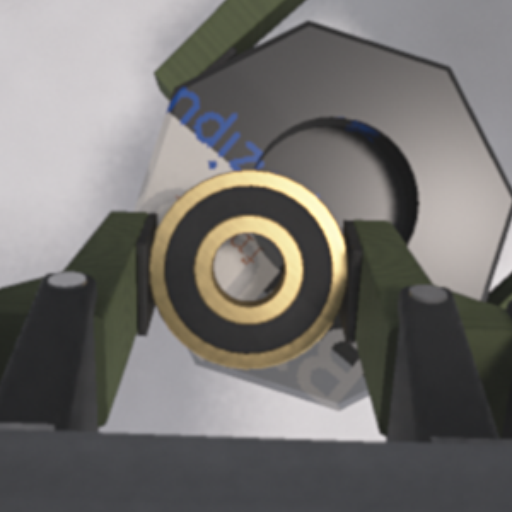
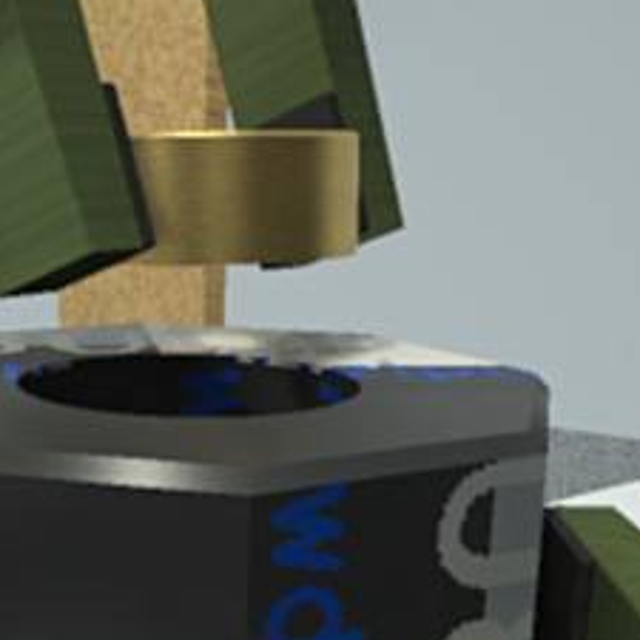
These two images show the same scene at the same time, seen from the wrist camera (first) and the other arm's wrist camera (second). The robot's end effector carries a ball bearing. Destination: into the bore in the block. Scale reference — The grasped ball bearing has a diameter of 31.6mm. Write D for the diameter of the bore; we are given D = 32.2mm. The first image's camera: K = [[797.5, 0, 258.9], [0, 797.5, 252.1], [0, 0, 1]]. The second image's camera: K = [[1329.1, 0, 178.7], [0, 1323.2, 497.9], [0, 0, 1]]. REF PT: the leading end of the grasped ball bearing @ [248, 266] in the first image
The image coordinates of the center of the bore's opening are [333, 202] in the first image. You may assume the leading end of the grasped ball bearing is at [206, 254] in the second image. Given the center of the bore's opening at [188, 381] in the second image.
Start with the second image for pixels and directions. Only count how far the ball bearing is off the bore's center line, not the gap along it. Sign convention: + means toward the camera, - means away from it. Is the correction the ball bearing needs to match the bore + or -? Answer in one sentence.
The correction is +.
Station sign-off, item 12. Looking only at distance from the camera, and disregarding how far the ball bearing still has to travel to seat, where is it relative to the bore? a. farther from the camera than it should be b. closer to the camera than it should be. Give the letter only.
a
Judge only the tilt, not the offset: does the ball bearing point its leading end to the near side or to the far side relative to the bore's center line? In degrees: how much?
2° to the near side
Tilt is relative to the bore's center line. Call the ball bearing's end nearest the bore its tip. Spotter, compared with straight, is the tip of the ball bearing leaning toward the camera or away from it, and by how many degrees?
Toward the camera, 2°
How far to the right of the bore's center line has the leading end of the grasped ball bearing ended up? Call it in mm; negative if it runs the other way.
1.5
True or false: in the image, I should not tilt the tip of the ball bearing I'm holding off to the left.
False
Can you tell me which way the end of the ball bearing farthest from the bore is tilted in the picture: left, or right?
Left
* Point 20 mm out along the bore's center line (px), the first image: [346, 193]
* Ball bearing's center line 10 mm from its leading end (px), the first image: [248, 269]
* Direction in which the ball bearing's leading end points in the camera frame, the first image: [-0.01, -0.03, 1.00]
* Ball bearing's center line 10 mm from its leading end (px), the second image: [205, 157]
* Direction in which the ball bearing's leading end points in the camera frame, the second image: [0.02, 0.97, 0.25]
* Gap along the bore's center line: 10.0 mm
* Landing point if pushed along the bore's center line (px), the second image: [204, 347]
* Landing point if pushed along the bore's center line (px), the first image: [248, 265]
